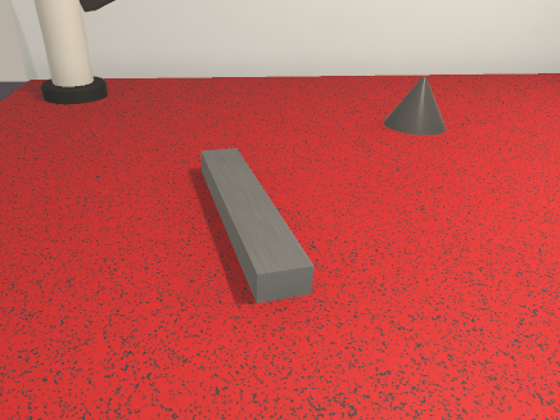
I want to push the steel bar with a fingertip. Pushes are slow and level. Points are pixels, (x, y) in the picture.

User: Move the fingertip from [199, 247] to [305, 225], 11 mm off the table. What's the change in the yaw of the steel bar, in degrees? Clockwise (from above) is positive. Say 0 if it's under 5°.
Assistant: -31

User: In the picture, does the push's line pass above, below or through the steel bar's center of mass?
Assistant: Below it

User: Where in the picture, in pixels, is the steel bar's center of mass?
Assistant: [244, 207]

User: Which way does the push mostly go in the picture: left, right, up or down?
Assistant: right
